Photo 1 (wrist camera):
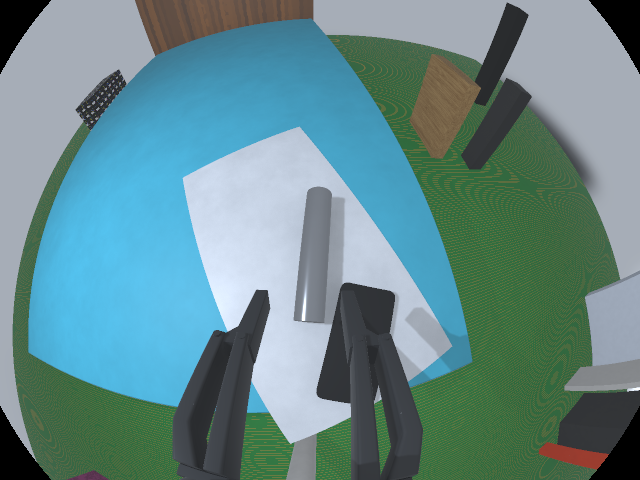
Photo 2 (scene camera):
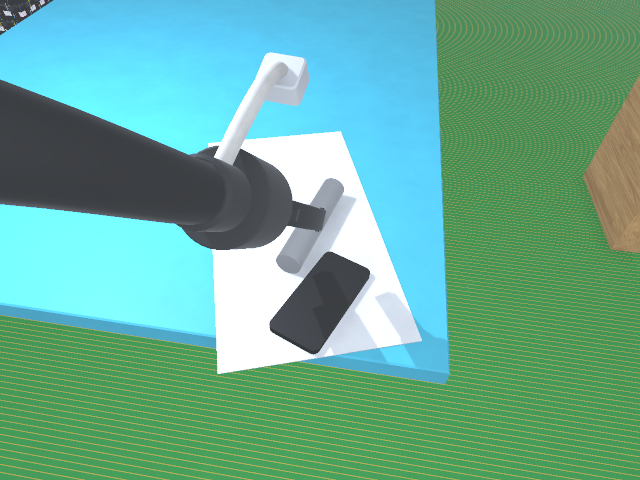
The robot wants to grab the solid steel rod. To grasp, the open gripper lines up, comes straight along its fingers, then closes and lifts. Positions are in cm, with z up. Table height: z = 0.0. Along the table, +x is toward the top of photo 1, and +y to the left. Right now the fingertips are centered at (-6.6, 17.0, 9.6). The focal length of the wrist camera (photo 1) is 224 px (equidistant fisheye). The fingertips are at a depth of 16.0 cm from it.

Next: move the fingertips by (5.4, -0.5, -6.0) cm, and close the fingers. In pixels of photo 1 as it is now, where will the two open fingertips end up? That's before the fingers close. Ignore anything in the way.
(289, 257) and (339, 257)

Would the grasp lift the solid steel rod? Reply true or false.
false

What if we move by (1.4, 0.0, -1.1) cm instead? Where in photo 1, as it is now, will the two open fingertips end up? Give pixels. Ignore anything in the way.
(272, 284) and (339, 285)

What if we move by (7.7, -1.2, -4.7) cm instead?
(295, 232) and (345, 232)

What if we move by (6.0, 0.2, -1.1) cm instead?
(274, 232) and (334, 232)

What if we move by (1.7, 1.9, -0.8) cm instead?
(249, 279) and (314, 280)

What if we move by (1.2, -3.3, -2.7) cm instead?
(313, 291) and (374, 290)

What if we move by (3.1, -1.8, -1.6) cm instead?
(295, 266) and (358, 266)

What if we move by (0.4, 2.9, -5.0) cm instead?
(251, 302) and (305, 303)

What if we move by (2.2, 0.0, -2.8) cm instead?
(276, 280) and (336, 280)
